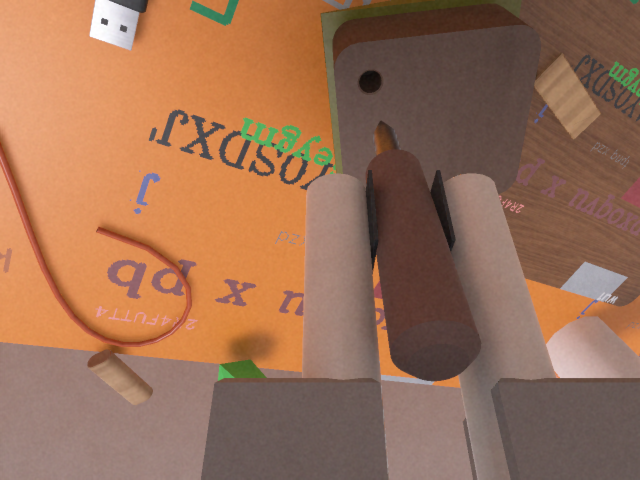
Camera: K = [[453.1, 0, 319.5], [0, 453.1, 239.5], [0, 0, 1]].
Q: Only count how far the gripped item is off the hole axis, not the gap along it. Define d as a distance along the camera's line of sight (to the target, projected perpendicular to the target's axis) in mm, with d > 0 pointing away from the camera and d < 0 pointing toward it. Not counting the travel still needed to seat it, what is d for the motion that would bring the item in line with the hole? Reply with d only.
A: 0.7
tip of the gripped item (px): (381, 122)
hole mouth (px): (370, 82)
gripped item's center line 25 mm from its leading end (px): (392, 170)
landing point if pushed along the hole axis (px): (370, 80)
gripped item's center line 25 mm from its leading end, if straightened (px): (393, 171)
